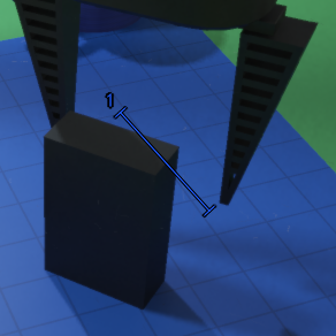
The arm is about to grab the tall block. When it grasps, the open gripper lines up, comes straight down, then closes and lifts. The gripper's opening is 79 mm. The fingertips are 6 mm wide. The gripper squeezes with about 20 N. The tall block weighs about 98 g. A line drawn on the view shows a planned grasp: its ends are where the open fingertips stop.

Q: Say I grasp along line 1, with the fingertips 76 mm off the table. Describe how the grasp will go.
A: It slips out as the fingers close.
